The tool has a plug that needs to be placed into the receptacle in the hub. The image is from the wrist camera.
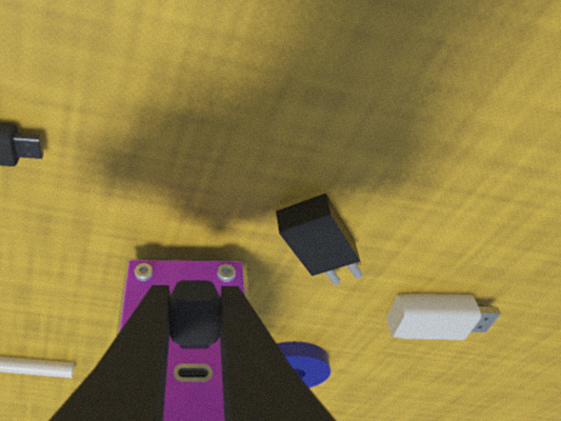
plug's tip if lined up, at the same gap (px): (193, 352)
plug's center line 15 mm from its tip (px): (194, 315)
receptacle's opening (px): (193, 372)

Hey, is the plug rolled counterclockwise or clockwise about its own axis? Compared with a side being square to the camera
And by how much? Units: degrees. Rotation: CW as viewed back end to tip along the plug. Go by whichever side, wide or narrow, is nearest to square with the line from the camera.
0°
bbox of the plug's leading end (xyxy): [179, 340, 210, 349]
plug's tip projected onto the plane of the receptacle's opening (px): (194, 365)
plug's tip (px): (194, 345)

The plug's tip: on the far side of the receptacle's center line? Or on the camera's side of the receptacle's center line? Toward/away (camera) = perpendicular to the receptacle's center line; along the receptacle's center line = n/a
far side

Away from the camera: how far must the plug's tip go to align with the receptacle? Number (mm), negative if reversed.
-2.1
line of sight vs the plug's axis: 27°
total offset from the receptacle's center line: 2.1 mm
